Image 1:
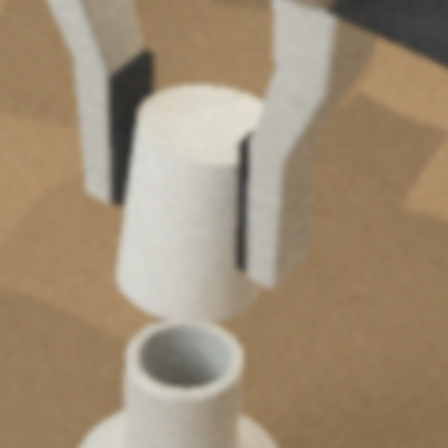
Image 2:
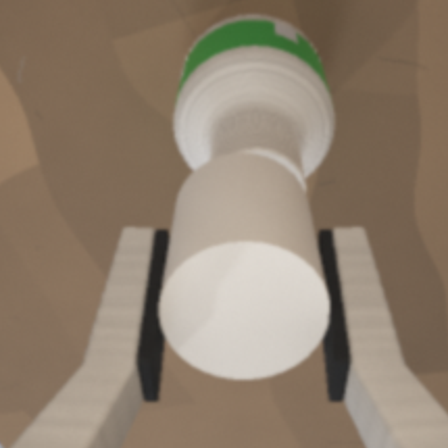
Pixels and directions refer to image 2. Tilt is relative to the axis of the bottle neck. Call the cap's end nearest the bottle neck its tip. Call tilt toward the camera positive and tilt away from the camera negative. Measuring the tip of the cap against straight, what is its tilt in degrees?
-8°

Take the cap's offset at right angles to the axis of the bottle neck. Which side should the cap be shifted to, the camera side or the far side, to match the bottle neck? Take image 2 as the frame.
The far side, 3.8 mm.

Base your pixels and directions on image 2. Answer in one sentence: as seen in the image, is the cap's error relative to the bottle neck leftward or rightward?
Its error is leftward.
